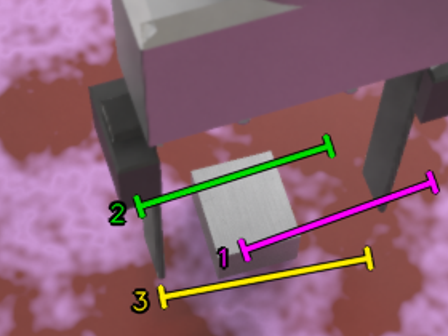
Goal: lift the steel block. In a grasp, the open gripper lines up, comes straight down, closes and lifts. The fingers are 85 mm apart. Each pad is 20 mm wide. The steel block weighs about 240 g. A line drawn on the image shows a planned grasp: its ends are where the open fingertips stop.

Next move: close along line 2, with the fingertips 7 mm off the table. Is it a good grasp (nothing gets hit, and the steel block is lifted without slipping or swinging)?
Yes.
